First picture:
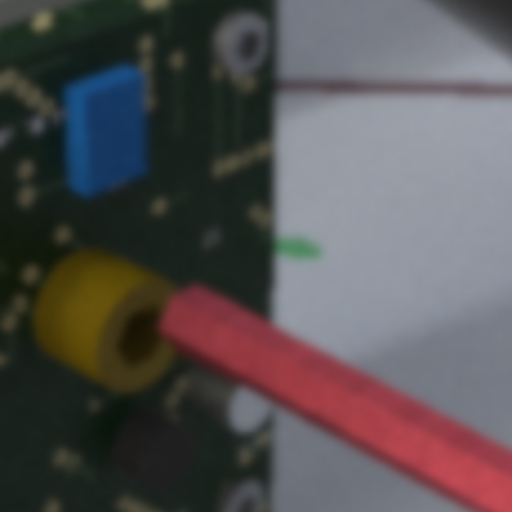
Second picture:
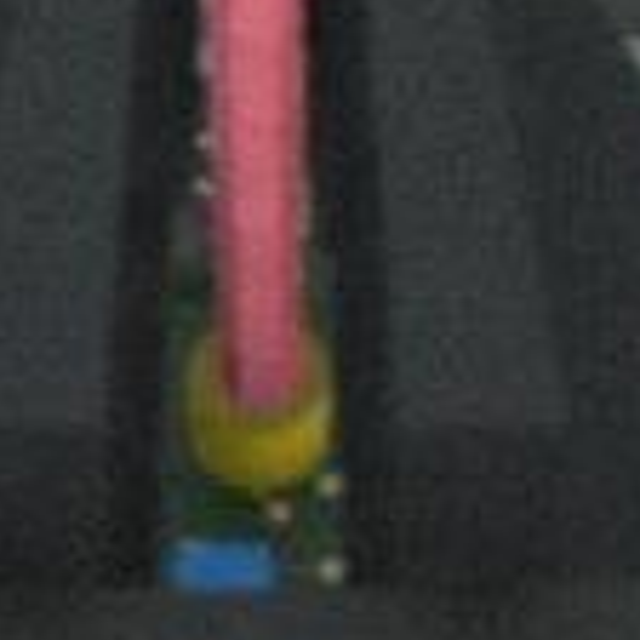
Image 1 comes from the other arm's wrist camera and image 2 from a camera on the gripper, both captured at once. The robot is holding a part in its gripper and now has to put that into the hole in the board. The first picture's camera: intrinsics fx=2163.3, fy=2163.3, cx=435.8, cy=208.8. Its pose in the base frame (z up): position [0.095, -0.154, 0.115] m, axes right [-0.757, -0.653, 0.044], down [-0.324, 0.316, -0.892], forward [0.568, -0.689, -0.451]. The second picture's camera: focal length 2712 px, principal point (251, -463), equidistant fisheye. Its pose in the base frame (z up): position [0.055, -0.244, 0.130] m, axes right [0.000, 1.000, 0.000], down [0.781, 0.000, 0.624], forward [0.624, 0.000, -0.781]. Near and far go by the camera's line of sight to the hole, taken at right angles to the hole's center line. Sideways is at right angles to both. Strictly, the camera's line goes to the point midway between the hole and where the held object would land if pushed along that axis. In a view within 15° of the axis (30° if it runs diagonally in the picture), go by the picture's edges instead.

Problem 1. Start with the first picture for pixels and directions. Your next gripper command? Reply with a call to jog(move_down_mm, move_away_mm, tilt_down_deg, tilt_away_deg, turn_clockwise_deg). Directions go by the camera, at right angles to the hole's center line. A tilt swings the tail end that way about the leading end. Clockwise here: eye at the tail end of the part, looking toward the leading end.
jog(2.6, 2.3, -1, -2, 0)
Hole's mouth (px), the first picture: (141, 336)
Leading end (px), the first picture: (181, 314)
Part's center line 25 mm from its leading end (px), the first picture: (456, 462)
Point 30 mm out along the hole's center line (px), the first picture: (462, 504)
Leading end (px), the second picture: (260, 382)
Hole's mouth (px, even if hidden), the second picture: (258, 373)
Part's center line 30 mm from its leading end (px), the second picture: (255, 46)
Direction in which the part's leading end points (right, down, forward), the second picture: [0.01, 0.80, 0.60]
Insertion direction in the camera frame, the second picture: [0.00, 0.78, 0.62]
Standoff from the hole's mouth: 0.4 cm
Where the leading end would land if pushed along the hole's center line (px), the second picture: (259, 419)
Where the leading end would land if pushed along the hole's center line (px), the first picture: (140, 294)
